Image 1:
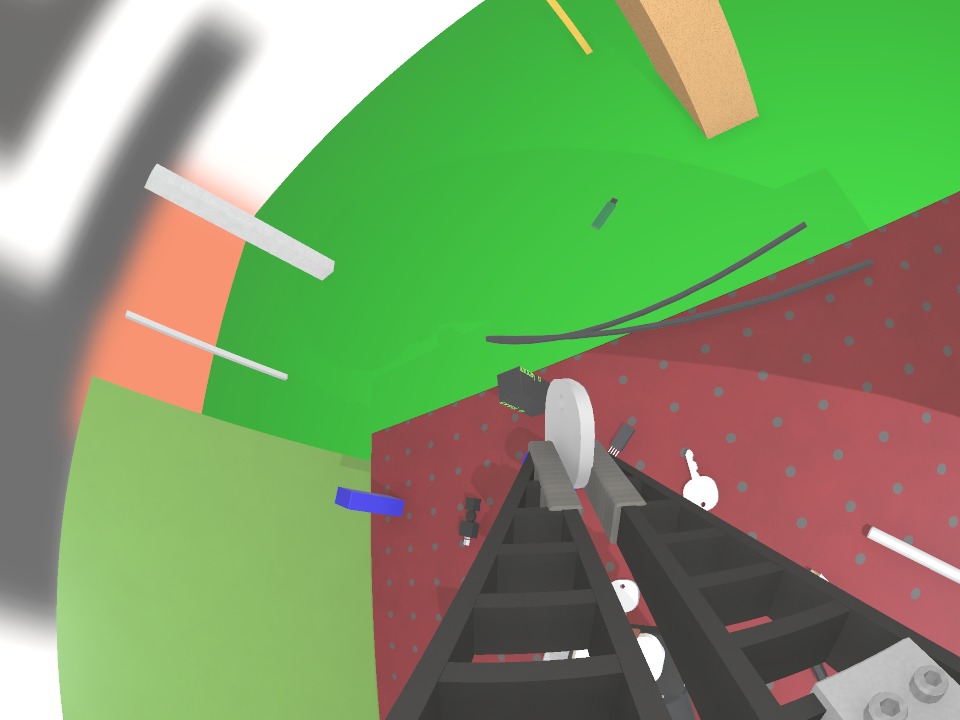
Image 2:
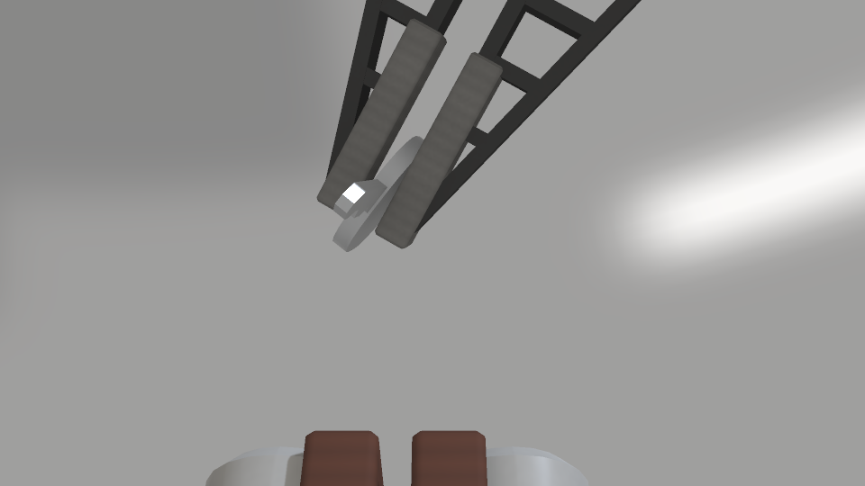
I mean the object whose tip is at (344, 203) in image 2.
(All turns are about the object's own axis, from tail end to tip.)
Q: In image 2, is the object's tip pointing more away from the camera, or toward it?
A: toward
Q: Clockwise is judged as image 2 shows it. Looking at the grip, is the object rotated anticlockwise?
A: no
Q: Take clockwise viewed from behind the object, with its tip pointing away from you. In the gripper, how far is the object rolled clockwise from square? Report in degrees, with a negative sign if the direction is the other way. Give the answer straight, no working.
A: -9
